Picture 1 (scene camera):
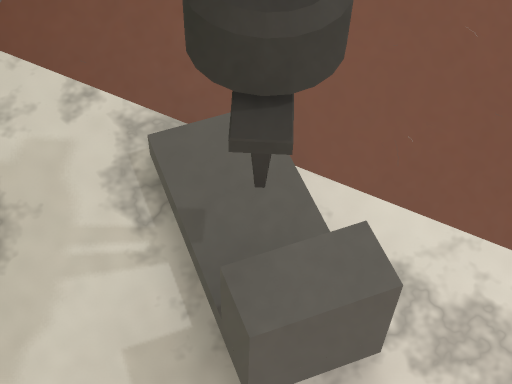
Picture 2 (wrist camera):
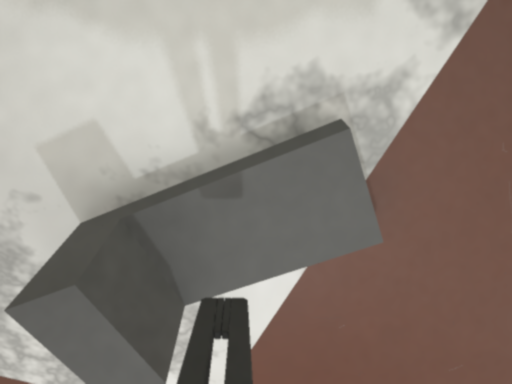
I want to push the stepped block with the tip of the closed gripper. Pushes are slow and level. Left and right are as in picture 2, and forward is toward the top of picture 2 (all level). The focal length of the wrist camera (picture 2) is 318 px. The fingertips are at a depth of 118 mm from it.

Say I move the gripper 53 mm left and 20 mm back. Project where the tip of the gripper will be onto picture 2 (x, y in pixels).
(93, 337)

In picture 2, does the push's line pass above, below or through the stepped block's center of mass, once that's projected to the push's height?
Through it

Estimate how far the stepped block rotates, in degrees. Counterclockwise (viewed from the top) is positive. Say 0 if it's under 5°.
0
